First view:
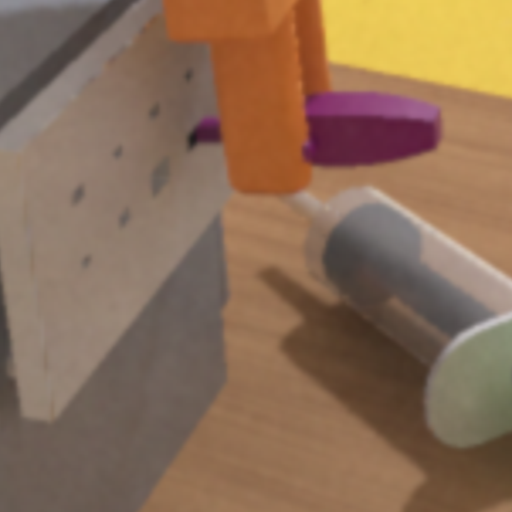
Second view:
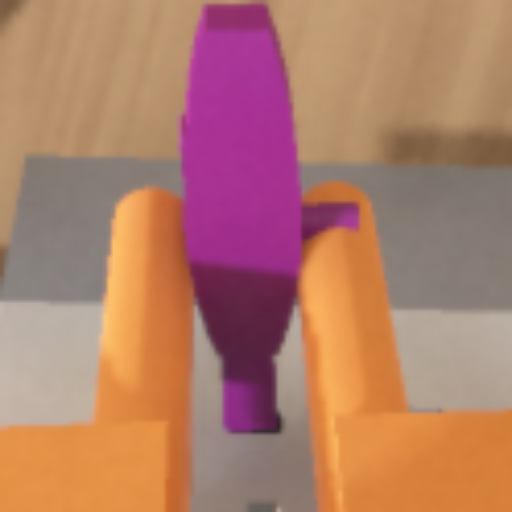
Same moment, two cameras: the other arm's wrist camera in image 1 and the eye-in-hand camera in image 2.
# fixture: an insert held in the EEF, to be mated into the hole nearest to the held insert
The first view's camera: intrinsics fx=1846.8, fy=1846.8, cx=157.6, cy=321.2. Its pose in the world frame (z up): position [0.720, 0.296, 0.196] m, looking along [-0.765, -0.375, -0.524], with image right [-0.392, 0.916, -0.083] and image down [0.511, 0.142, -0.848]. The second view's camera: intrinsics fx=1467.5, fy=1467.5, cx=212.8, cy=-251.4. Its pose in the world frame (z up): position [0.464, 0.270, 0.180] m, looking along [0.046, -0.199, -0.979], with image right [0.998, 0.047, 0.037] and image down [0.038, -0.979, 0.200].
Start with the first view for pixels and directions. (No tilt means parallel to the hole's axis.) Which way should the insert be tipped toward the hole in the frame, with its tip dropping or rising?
rising
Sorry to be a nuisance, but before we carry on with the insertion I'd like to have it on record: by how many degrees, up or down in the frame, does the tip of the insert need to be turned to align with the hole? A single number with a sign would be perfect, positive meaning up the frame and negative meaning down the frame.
+6.5°
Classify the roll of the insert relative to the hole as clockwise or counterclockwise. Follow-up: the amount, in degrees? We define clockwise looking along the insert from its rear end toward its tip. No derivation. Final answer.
Clockwise, 2.0°
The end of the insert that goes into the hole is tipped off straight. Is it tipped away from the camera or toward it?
toward
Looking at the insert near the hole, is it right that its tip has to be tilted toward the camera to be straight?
No
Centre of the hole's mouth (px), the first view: (193, 138)
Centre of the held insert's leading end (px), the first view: (200, 130)
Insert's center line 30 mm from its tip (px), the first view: (383, 128)
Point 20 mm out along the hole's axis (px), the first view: (311, 151)
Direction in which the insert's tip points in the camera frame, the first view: [-0.94, -0.03, 0.35]
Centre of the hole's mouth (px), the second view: (253, 421)
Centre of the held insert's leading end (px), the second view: (250, 419)
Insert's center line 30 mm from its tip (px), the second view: (239, 113)
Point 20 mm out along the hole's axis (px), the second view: (265, 213)
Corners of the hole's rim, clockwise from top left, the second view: (223, 408), (280, 409), (283, 433), (224, 432)
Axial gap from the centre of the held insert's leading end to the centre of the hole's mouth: 1 mm
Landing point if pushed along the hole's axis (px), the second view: (249, 430)
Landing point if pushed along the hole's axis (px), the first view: (194, 129)
